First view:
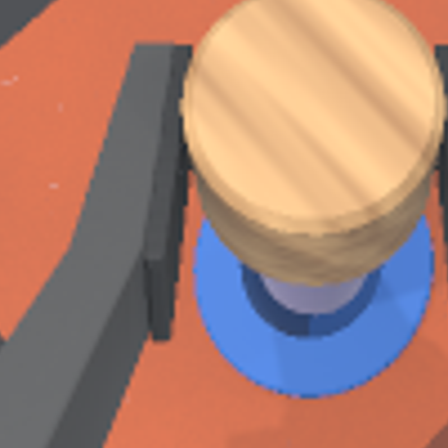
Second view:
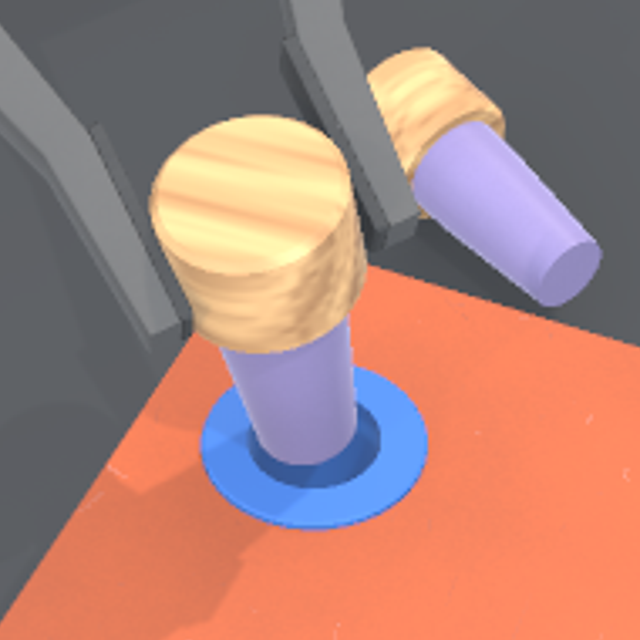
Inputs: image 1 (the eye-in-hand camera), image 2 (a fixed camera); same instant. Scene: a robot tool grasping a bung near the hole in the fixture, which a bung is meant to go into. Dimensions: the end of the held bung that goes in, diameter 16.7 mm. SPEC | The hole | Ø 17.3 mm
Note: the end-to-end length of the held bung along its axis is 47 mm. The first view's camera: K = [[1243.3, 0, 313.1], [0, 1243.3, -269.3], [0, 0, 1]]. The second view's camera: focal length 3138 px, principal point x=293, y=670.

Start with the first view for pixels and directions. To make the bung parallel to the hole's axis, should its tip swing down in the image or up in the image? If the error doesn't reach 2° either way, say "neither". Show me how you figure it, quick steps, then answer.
Tip at x=313, y=255
30 mm back along its center line: x=313, y=163
If it were straight, that would be at x=258, y=187
The difference has a component of 22.4 px up in the image
At about 10.41 px/mm, that's 22.4 / 10.41 = 2.2 mm
Its rear end leans asin(2.2 / 30) = 4° that way, so its tip points down in the image
So: up
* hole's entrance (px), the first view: x=310, y=259
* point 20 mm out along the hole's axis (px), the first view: x=276, y=217
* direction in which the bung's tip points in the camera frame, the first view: [0.00, 0.63, 0.78]
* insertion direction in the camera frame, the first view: [0.18, 0.56, 0.81]
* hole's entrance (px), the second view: x=314, y=439
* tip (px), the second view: x=306, y=423
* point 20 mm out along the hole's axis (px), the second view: x=313, y=327
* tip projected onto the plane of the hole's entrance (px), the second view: x=307, y=439
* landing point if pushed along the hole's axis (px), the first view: x=318, y=261
